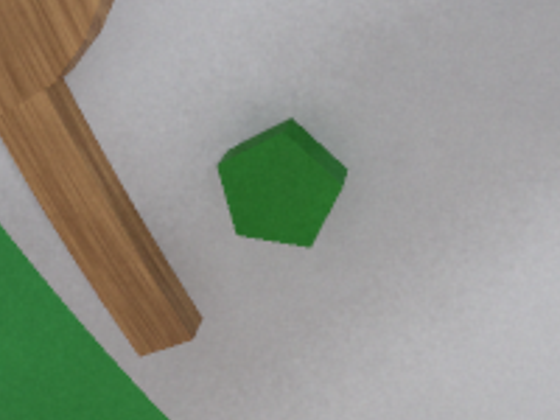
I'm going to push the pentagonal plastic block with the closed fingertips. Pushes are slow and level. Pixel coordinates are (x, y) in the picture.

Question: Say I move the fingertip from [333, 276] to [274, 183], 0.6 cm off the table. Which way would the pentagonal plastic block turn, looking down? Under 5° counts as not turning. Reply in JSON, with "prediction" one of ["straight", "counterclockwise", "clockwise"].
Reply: {"prediction": "straight"}
